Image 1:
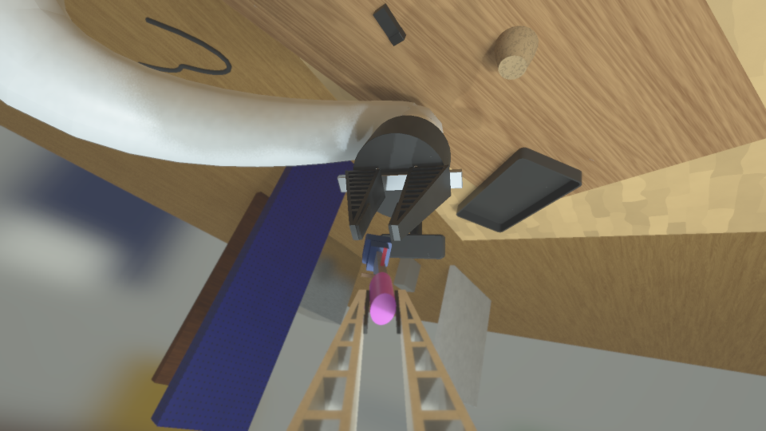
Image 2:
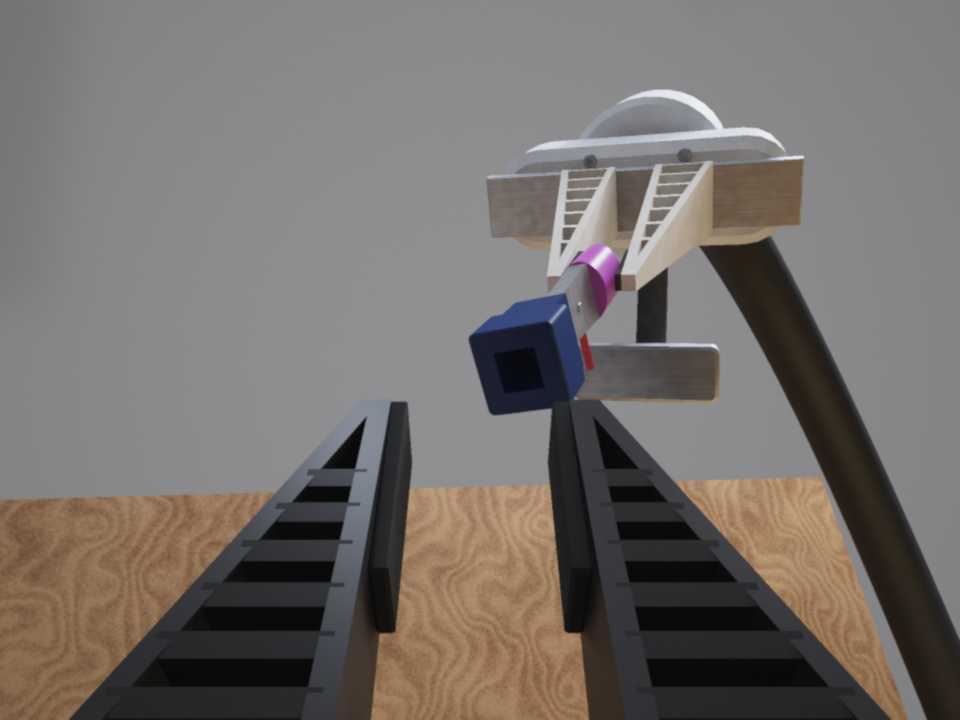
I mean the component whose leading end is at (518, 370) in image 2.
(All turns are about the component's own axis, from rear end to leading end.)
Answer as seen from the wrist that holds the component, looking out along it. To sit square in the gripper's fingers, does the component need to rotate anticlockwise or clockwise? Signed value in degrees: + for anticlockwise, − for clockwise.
10.9
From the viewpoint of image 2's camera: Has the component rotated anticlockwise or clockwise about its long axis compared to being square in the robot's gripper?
Anticlockwise
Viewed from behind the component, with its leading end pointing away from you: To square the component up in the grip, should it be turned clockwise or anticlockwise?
Anticlockwise
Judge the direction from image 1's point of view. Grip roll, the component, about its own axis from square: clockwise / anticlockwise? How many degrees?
Clockwise, 10.9°
